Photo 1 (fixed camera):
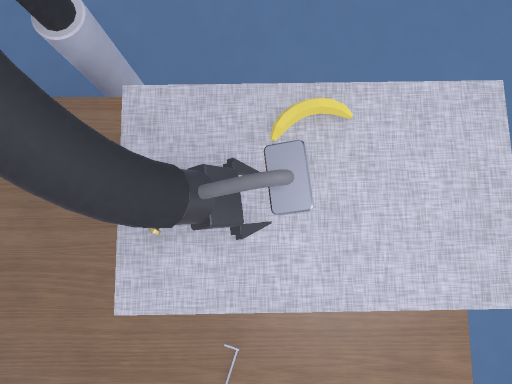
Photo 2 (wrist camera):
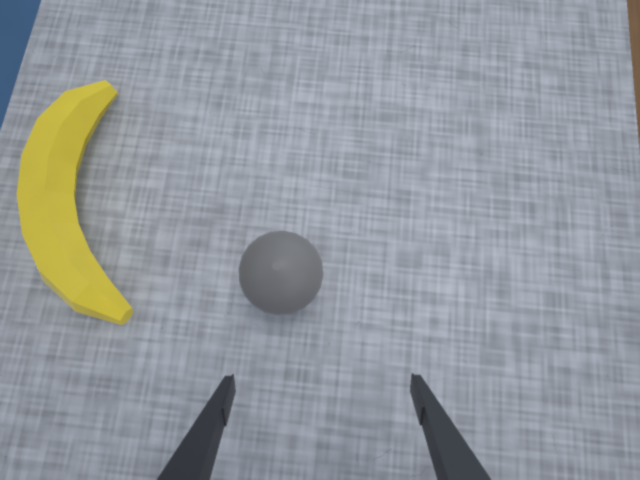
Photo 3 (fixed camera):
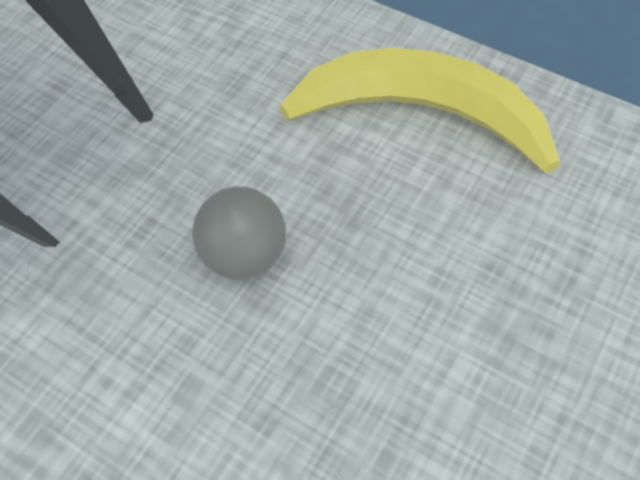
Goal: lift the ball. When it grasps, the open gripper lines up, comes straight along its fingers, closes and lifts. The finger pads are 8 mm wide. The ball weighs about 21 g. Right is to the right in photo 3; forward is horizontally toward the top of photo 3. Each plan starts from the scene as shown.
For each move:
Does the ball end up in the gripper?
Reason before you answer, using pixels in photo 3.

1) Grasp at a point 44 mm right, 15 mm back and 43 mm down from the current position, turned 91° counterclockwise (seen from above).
Open fingertips: [162, 240] and [291, 292]
Their height above the table: 16 mm
Way in: clear.
The fingers overlap it by 12 mm from their tips.
They meet a corner or a slope.
That's too steep for friction to hold.
Answer: No

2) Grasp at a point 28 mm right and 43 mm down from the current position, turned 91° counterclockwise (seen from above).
Open fingertips: [131, 211] and [256, 261]
Their height above the table: 16 mm
Way in: a finger hits the ball at [247, 254].
Answer: No

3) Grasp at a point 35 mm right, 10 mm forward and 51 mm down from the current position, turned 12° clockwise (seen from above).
Open fingertips: [164, 273] and [256, 179]
Their height above the table: 8 mm
Way in: clear.
The fingers overlap it by 8 mm from their tips.
They meet a corner or a slope.
That's too steep for friction to hold.
Answer: No

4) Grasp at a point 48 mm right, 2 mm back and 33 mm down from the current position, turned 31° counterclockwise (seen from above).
Open fingertips: [232, 166] and [237, 291]
Their height above the table: 26 mm
Way in: clear.
The fingers overlap it by 15 mm from their tips.
Width at the pads: 38 mm
Once gripped, the pads press on it about 15° from head-on.
Weight: about 21 g
Center of mass: [239, 233]
The pads can hold that.
Answer: Yes

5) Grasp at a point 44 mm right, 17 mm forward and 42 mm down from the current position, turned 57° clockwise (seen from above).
Open fingertips: [161, 210] and [300, 193]
Their height above the table: 17 mm
Way in: clear.
The fingers overlap it by 7 mm from their tips.
They only catch its edge, so the first finger pushes it aside.
Answer: No
